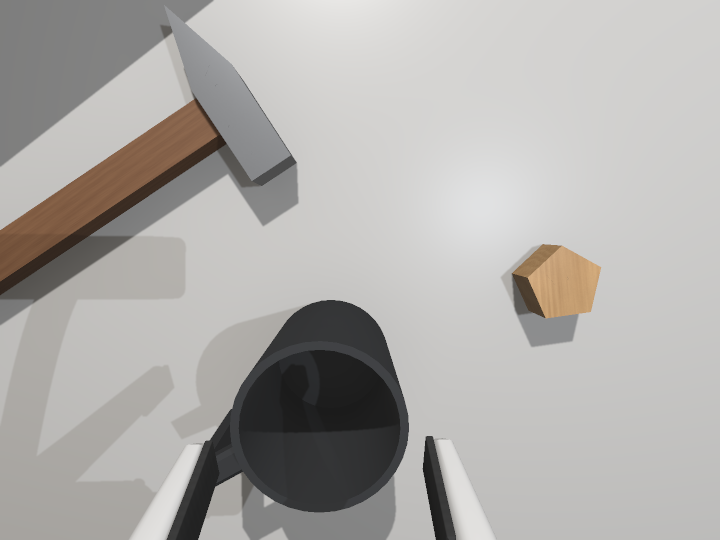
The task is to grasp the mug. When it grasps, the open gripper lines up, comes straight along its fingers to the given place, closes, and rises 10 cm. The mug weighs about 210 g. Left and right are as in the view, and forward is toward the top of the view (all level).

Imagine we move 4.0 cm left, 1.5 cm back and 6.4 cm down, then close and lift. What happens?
It's held firmly, and lifts cleanly.

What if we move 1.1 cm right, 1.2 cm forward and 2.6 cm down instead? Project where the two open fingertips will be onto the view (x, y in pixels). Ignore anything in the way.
(269, 385) and (441, 382)

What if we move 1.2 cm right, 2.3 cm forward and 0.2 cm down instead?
(257, 379) and (463, 375)
